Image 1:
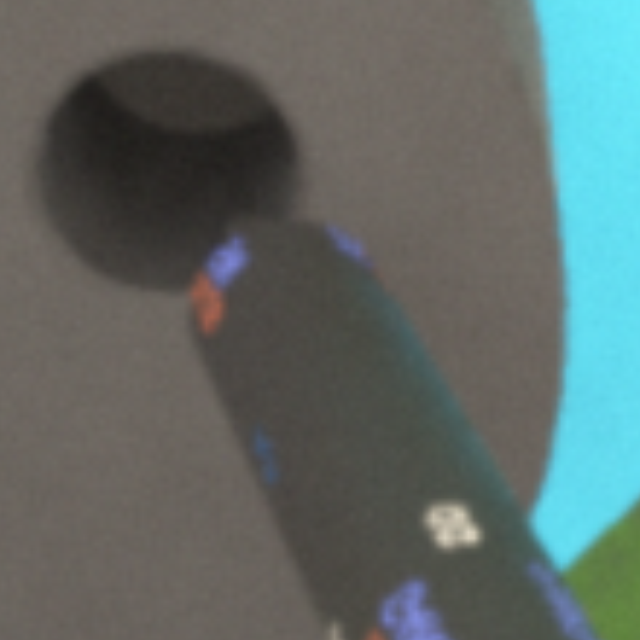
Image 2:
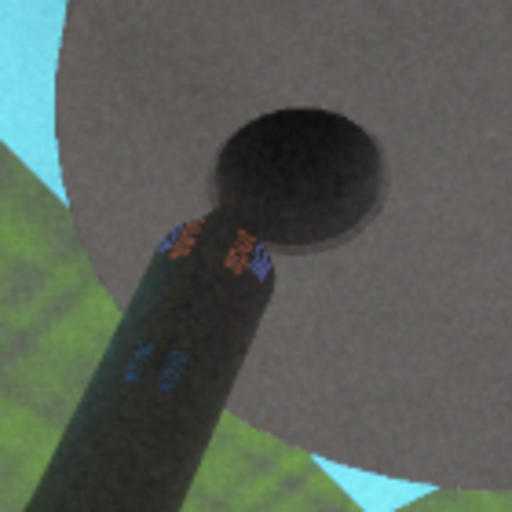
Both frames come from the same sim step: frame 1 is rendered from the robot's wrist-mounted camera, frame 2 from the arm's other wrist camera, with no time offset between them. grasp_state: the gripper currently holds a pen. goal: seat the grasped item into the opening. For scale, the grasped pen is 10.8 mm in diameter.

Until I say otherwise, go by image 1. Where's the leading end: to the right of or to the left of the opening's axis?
Right
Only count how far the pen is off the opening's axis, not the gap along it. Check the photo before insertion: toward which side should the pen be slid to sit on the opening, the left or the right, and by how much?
The left, 4 mm
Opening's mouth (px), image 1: (168, 178)
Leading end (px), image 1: (239, 222)
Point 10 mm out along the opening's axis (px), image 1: (156, 242)
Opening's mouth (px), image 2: (297, 182)
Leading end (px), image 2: (253, 188)
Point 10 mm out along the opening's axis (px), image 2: (298, 245)
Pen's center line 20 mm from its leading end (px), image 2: (195, 312)
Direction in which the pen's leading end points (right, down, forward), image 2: [0.38, -0.63, 0.67]
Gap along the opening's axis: 4 mm
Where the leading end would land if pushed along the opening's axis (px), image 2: (254, 165)
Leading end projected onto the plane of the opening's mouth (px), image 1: (242, 198)
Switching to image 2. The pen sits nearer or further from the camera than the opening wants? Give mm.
Nearer, 2 mm.
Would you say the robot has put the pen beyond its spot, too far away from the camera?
No
